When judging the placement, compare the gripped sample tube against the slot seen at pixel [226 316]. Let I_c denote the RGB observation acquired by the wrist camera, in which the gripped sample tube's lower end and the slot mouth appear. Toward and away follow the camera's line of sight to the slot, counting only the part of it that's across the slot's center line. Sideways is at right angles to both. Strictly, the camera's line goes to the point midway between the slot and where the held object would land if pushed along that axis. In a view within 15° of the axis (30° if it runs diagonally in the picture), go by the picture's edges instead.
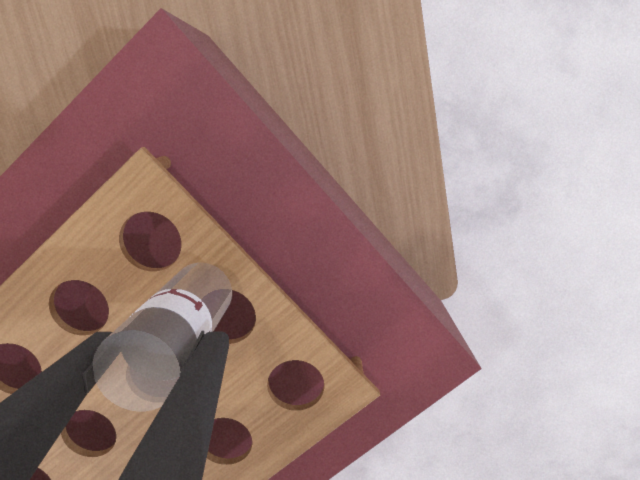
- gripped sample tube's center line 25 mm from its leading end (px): (179, 319)
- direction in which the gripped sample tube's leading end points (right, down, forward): [0.03, -0.22, 0.97]
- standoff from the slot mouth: 12.7 mm
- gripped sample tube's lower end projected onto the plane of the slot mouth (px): (211, 277)
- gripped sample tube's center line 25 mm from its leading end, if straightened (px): (182, 323)
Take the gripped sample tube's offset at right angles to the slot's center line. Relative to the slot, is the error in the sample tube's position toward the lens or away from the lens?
Toward the lens
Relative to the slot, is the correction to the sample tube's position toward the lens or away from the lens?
Away from the lens
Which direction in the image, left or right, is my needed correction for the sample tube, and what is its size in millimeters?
Right, 11.2 mm
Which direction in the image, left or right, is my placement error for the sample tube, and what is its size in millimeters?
Left, 11.2 mm
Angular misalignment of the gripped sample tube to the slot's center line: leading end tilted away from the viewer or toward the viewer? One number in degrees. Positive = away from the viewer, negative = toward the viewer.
2
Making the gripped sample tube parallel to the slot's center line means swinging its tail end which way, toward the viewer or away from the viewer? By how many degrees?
away, 2°
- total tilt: 3°
